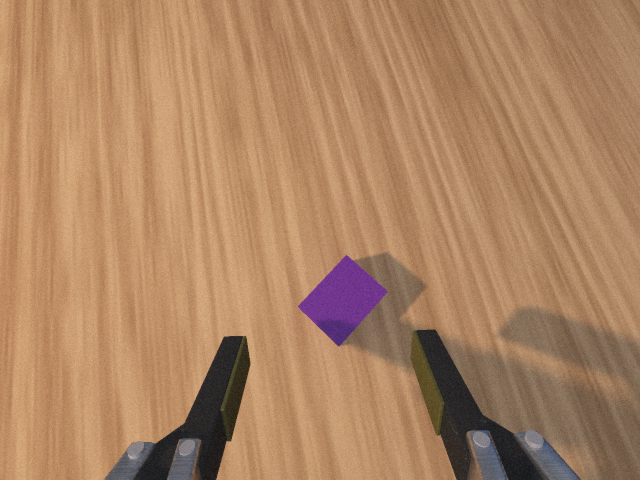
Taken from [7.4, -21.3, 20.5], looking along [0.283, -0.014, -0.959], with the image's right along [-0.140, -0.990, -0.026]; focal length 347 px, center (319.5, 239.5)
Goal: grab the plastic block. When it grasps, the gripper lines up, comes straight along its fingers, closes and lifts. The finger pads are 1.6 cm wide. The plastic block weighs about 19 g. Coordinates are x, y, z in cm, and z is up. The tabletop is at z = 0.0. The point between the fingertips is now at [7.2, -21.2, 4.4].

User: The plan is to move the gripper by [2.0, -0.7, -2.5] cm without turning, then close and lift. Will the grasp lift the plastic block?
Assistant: No.

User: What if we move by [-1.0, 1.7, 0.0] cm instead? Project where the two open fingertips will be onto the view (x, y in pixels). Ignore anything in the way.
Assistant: [210, 380] and [376, 375]

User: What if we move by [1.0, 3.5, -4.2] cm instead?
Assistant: [203, 339] and [330, 334]
